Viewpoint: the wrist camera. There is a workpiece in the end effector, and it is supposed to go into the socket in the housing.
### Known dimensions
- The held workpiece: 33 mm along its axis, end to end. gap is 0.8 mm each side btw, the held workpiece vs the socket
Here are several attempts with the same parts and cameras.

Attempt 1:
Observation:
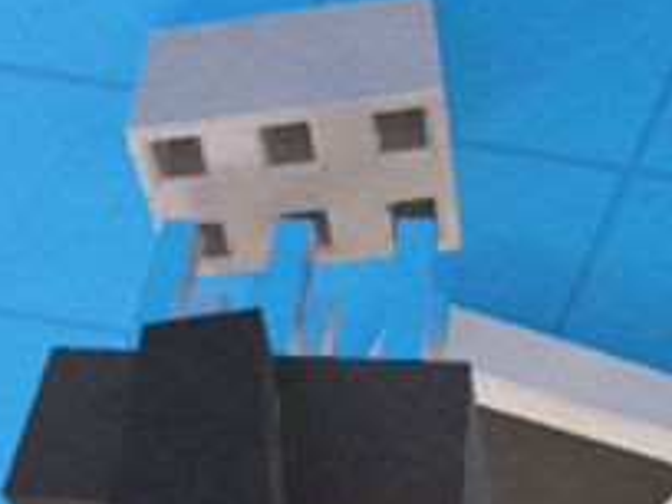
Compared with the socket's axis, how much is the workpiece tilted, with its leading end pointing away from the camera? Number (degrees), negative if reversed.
-12
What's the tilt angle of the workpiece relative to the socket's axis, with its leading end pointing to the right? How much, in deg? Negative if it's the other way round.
6
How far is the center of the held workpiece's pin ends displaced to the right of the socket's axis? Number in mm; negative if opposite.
1.5
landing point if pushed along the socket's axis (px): (310, 209)

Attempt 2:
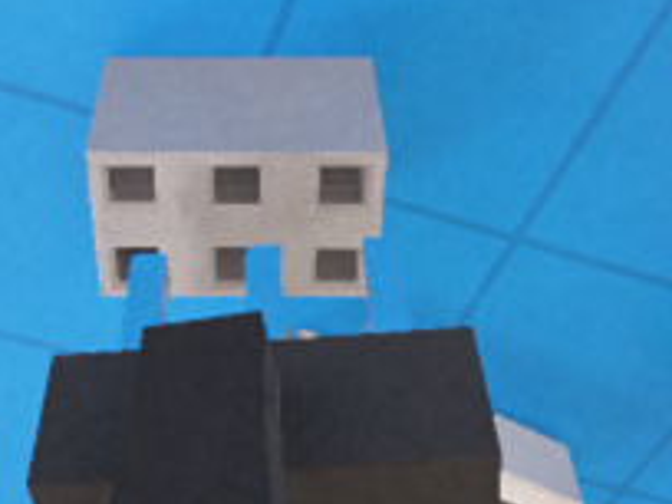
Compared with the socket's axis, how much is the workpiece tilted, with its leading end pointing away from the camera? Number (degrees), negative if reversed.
0
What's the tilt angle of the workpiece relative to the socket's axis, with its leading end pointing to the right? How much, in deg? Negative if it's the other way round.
0
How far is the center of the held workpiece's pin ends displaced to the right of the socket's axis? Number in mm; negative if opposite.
3.7
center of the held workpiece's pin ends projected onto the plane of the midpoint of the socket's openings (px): (268, 229)

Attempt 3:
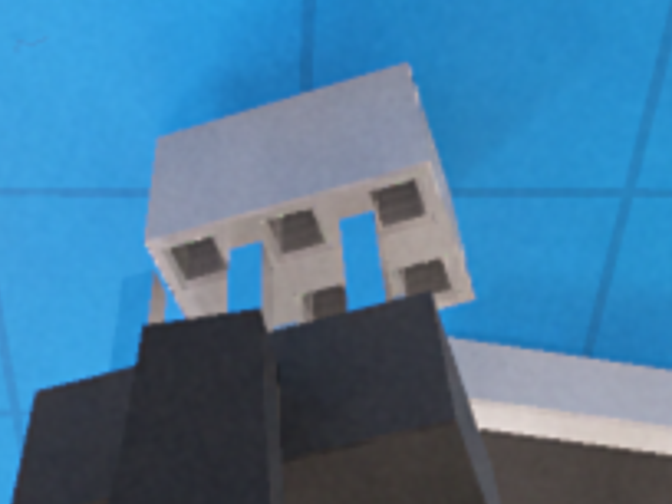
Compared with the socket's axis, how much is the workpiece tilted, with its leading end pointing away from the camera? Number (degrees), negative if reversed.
0
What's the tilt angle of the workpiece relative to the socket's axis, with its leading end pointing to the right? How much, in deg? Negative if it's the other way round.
0
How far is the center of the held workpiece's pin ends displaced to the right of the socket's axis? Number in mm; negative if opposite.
-5.0
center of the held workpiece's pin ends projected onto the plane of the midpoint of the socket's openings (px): (268, 244)
